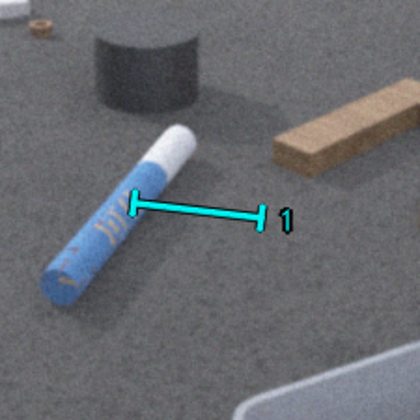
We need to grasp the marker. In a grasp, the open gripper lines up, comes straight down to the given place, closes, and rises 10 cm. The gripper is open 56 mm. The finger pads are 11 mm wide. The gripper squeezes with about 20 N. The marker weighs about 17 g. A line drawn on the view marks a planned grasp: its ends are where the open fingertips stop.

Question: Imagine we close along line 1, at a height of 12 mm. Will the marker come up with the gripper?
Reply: No
